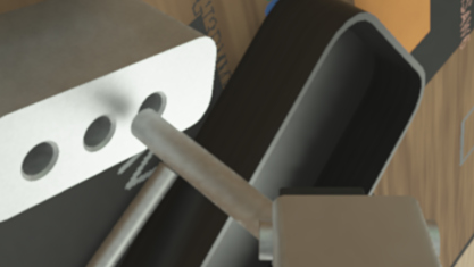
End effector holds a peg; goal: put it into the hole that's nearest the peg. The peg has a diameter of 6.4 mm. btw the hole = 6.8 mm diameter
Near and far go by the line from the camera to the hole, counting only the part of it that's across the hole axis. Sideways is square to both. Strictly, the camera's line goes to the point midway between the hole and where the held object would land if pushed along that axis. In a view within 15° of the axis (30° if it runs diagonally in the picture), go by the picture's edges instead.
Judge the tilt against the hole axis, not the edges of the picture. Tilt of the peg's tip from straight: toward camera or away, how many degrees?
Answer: Away, 5°
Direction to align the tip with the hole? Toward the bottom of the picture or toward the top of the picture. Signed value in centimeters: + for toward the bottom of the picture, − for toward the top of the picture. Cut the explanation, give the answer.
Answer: -0.32
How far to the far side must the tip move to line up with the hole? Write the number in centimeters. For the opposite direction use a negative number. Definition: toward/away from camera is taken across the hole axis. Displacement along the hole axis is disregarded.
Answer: +0.33
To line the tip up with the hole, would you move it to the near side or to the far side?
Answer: Far side
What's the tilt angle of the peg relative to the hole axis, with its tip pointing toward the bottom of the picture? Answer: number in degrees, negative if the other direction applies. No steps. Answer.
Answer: -3
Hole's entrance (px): (152, 109)
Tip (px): (141, 121)
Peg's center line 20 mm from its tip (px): (205, 172)
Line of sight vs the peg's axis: 49°
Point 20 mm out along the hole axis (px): (222, 156)
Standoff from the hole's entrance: 0.19 cm
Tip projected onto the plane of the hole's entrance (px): (135, 117)
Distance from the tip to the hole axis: 0.46 cm
